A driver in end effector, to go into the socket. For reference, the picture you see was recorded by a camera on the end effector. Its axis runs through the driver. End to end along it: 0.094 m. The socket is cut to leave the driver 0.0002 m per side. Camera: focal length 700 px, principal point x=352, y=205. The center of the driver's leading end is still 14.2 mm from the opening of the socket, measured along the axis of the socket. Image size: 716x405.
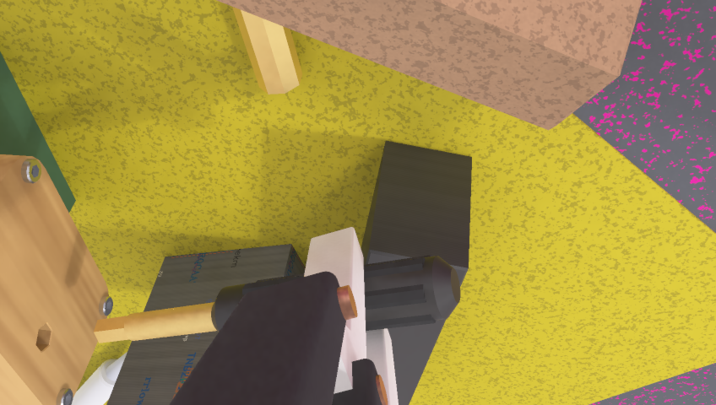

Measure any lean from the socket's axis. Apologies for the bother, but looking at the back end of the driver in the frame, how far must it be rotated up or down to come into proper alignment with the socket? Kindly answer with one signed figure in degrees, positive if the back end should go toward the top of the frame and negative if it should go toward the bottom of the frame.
-10°

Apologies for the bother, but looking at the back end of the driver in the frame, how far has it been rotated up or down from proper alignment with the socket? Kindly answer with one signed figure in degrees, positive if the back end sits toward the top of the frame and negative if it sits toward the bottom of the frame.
+10°

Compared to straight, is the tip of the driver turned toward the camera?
No

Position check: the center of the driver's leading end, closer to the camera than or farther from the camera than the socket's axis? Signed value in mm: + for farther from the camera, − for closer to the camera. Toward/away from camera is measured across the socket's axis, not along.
1.7

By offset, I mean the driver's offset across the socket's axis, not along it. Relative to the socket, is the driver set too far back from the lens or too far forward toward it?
Too far back from the lens, 1.7 mm.

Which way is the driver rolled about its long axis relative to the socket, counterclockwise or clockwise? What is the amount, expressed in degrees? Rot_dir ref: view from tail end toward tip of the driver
clockwise, 24°

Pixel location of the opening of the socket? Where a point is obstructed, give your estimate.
x=44, y=337

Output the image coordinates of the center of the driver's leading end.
x=101, y=331

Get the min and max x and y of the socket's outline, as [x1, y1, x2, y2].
[36, 324, 51, 350]

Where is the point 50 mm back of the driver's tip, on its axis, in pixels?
x=272, y=309

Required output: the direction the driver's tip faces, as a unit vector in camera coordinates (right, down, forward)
[-0.92, 0.17, 0.36]

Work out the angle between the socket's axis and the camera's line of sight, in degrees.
60°

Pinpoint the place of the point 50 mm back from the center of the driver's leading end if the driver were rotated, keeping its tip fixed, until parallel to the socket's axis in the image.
x=292, y=349

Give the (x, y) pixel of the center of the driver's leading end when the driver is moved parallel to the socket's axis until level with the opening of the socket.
x=50, y=326
